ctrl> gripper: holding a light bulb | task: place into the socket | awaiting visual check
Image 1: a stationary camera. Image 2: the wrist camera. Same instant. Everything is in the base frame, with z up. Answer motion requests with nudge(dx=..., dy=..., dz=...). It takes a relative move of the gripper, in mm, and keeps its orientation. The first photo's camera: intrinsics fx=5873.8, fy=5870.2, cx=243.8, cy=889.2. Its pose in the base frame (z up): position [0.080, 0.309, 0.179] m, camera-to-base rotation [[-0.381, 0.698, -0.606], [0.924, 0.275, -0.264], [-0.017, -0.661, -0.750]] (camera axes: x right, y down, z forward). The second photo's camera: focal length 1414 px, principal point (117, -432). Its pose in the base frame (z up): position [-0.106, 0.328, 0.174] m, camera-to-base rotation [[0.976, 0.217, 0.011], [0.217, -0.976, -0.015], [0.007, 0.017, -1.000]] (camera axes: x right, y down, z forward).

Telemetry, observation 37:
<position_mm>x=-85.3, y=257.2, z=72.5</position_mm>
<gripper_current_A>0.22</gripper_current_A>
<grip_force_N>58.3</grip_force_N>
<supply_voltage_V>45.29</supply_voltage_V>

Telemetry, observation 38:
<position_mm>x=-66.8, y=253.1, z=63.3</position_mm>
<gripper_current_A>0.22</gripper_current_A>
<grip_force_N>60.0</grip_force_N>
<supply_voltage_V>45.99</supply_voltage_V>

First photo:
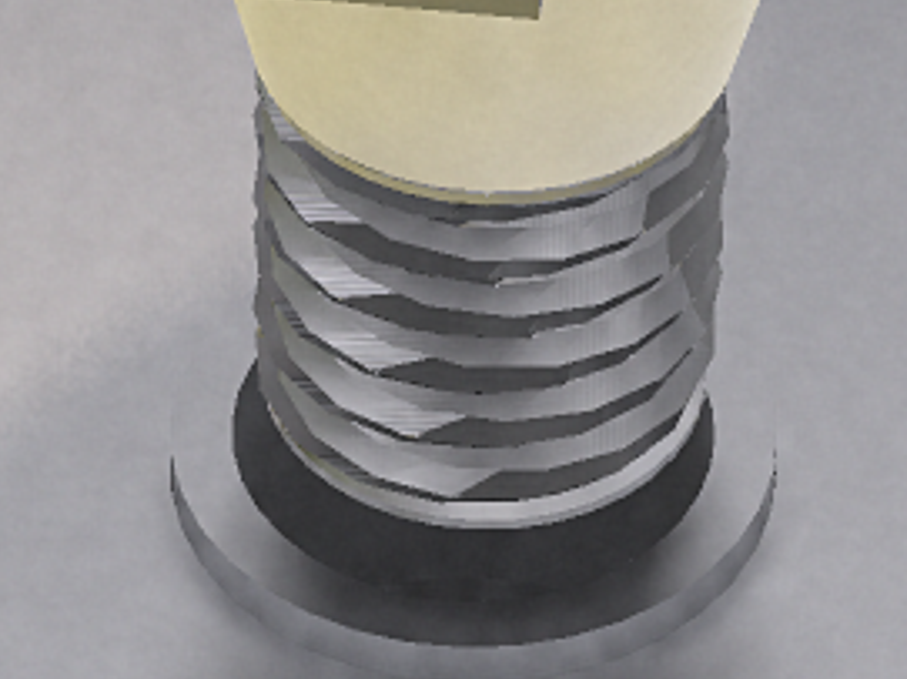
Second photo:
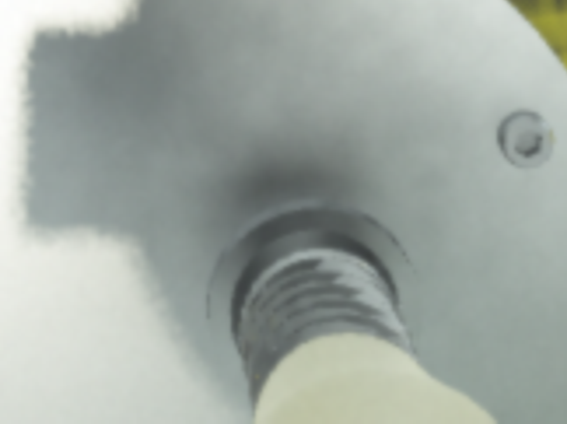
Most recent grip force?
60.0 N
